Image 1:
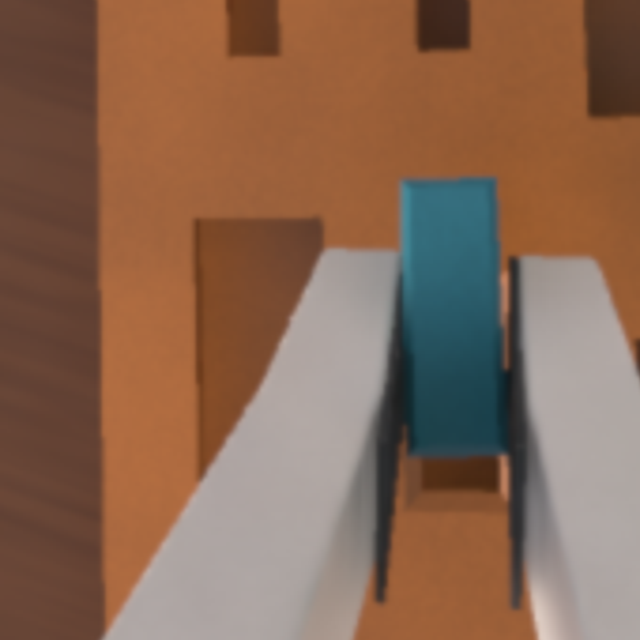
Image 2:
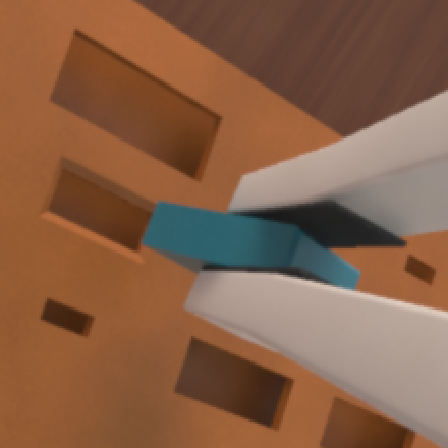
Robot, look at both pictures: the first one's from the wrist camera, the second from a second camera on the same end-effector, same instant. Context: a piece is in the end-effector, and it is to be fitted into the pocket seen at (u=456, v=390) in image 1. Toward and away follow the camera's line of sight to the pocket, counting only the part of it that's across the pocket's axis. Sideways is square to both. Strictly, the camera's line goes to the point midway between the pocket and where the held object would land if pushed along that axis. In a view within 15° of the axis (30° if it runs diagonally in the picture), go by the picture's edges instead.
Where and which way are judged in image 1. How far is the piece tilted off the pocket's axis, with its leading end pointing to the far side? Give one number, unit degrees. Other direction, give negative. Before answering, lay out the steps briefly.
Leading end at (460, 324)
20 mm back along its center line: (455, 316)
If it were straight, that would be at (438, 380)
The difference has a component of 62.6 px to the near side
At about 11.49 px/mm, that's 62.6 / 11.49 = 5.4 mm
Its back end leans asin(5.4 / 20) = 16° that way, so its leading end points to the far side
Final answer: 16

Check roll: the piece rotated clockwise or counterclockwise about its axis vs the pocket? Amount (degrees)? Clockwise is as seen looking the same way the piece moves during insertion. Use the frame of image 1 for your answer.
1 degree counterclockwise

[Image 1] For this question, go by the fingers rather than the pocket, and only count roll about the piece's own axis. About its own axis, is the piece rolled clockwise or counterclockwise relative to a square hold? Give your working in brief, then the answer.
Across its leading end, its midline runs from (428, 324) to (493, 323)
Square in the fingers, that would run from (428, 322) to (493, 325)
So it's rolled about 4° counterclockwise
Final answer: Counterclockwise

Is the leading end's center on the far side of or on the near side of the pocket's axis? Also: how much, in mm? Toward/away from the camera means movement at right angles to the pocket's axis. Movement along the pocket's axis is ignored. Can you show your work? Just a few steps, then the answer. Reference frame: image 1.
Image 1: leading end at (460, 324), pocket at (456, 390)
Image 2: leading end at (181, 242), pocket at (105, 212)
Let g be the gap along the axis, d the offset away from image 1's camera, and s the offset to the right in image 1
s ≈ -1.9 mm
In image 1 it looks -6.1 mm out along the axis: 0.29 g + 0.96 d + 0.02 s = -6.1
In image 2 it looks 13.9 mm out along the axis: 0.52 g - 0.58 d - 0.63 s = 13.9
Solving: g = 13.0 mm, d = -10.2 mm
Final answer: 10.2 mm to the near side
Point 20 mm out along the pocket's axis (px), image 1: (435, 451)
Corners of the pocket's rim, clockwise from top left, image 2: (65, 167), (156, 213), (142, 253), (50, 210)
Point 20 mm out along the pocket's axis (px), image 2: (165, 208)
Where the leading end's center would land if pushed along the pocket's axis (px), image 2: (142, 241)
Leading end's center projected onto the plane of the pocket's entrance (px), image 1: (472, 295)
